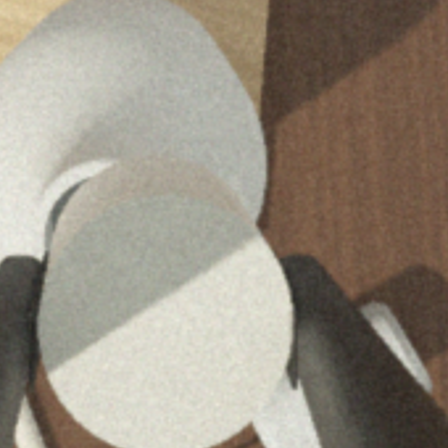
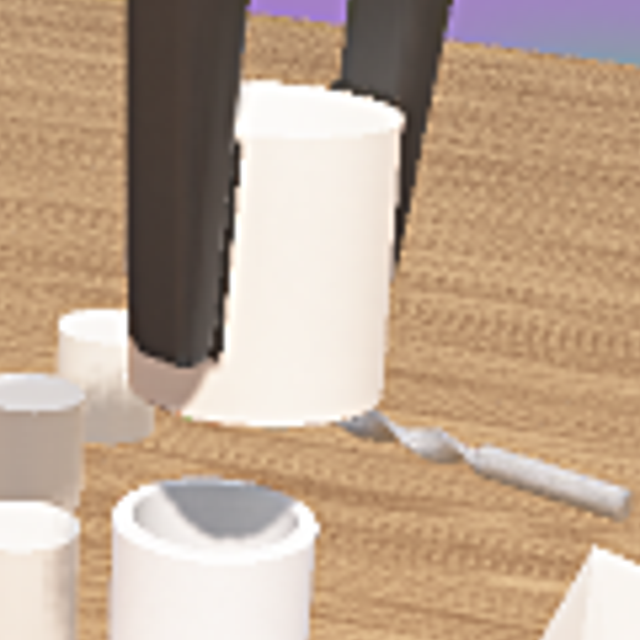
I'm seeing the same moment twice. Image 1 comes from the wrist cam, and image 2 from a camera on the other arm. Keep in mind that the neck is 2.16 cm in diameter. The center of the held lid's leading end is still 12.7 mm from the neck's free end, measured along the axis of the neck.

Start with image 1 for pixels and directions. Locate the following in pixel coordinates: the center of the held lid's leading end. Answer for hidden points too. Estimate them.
[154, 259]

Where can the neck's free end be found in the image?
[106, 238]

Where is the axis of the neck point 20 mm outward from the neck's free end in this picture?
[103, 280]

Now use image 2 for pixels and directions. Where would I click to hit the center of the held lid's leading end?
[255, 387]

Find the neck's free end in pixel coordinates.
[215, 516]

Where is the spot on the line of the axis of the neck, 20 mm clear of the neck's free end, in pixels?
[226, 335]

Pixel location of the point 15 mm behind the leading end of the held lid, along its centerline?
[261, 246]

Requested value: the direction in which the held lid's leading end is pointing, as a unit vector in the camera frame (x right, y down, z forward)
[-0.08, 0.90, 0.43]

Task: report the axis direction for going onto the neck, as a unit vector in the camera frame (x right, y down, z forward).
[-0.10, 0.88, 0.47]

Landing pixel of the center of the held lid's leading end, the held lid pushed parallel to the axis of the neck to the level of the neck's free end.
[247, 497]

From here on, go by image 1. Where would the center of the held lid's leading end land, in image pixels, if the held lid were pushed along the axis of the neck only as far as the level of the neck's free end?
[153, 234]

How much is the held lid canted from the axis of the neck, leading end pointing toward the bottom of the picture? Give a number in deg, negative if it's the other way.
+2.3

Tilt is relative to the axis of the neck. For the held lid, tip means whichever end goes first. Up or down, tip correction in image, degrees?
Up 2.3°

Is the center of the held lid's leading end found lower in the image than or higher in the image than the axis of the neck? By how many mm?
0.4 mm higher

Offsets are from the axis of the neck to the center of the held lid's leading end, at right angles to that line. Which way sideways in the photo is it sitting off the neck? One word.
right

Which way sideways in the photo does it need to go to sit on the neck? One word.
left

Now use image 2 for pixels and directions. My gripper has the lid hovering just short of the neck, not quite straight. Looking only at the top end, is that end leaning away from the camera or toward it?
Away from the camera.
